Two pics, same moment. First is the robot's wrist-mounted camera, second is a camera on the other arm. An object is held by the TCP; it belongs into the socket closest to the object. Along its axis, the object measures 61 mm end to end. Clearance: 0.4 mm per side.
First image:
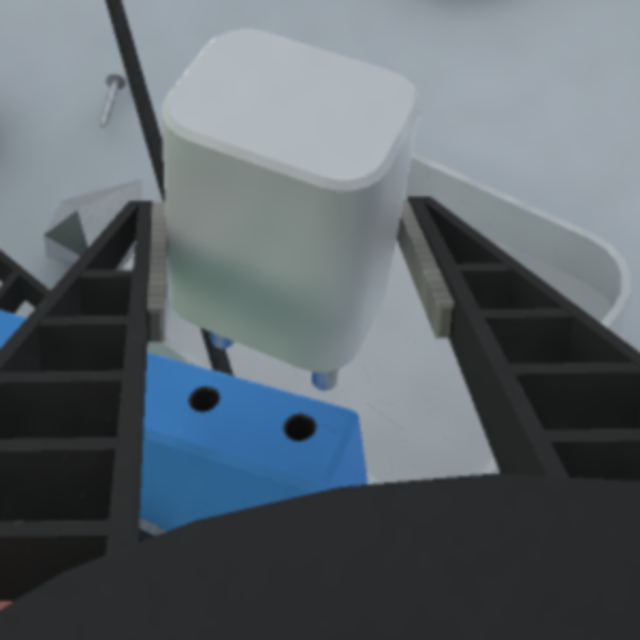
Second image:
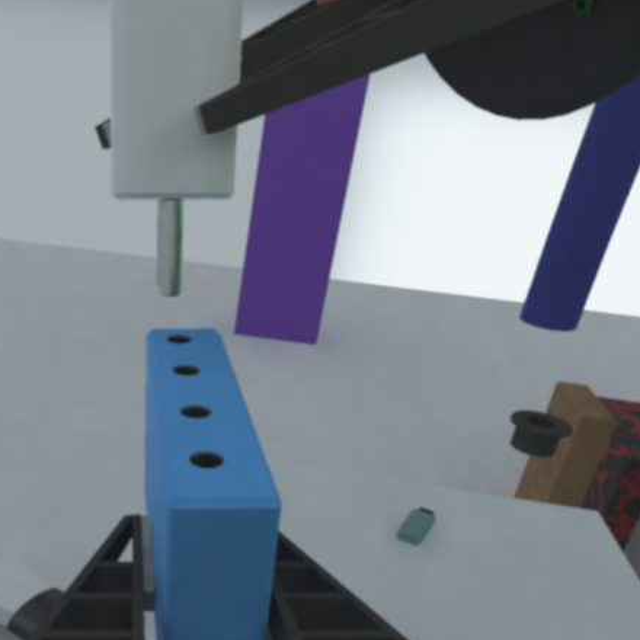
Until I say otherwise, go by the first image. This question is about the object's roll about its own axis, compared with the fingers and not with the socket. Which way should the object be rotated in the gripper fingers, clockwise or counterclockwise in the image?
Counterclockwise
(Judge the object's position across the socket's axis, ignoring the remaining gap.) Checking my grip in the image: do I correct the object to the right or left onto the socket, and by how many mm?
Left, 6 mm
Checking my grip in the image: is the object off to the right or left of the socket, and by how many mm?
Right, 6 mm
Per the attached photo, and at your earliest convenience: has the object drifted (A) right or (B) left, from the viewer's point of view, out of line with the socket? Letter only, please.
A
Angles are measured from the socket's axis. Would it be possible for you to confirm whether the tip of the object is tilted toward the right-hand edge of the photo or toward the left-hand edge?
It is tilted toward the left-hand edge.
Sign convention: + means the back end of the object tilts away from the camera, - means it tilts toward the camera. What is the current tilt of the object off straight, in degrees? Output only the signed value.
-7
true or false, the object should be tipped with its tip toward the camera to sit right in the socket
true
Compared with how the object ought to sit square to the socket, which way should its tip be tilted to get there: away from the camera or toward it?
Toward it
